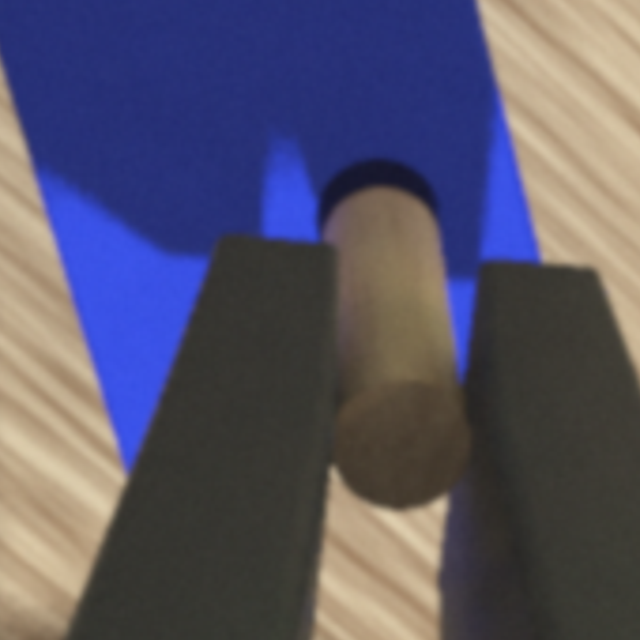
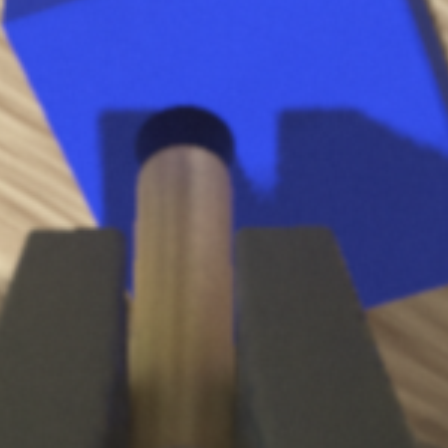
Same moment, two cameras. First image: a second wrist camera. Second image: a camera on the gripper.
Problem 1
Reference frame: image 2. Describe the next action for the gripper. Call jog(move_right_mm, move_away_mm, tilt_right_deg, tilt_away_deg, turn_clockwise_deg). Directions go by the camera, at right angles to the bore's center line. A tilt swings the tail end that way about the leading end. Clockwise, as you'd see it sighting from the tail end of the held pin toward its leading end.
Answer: jog(0.1, 0.0, 1, 0, 0)
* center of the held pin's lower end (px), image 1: x=381, y=244
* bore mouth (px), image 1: x=378, y=219
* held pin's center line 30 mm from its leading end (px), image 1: x=396, y=406
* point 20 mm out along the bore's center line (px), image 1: x=383, y=315
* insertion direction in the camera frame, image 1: [-0.04, -0.34, 0.94]
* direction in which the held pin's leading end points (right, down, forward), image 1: [-0.05, -0.33, 0.94]
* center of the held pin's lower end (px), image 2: x=184, y=185
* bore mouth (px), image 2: x=185, y=147
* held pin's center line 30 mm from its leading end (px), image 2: x=182, y=429
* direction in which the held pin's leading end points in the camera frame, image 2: [-0.01, -0.61, 0.79]
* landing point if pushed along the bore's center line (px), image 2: x=183, y=147
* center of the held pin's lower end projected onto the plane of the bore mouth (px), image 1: x=379, y=219
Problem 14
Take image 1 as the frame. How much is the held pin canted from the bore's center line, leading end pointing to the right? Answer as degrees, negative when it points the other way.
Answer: -1
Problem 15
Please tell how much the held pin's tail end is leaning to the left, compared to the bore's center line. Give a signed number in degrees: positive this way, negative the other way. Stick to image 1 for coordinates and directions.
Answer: -1
